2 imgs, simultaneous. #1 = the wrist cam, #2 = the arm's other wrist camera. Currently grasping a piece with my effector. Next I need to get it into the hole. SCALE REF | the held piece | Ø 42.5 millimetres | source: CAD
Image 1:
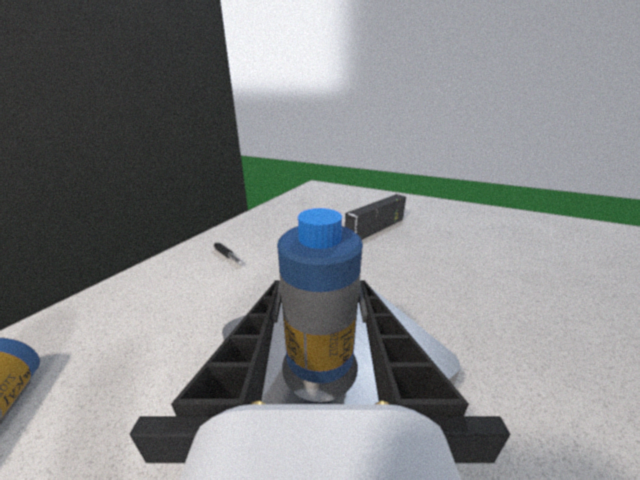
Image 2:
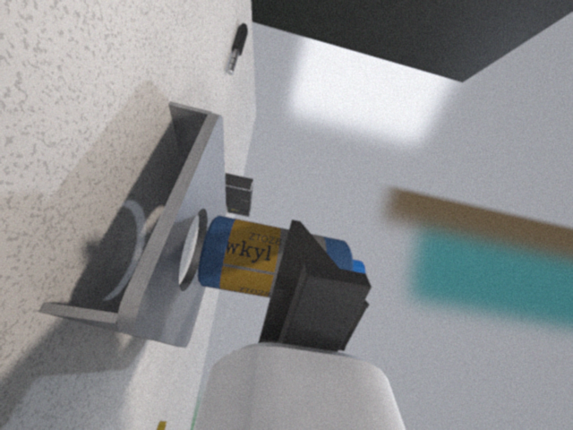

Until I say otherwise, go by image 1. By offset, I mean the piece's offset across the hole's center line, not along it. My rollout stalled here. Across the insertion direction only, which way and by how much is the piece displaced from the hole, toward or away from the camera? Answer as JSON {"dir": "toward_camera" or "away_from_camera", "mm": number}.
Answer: {"dir": "away_from_camera", "mm": 1.6}
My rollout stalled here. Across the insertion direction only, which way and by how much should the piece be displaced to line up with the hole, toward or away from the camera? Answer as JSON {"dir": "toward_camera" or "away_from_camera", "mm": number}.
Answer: {"dir": "toward_camera", "mm": 1.6}
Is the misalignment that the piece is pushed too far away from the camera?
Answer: Yes
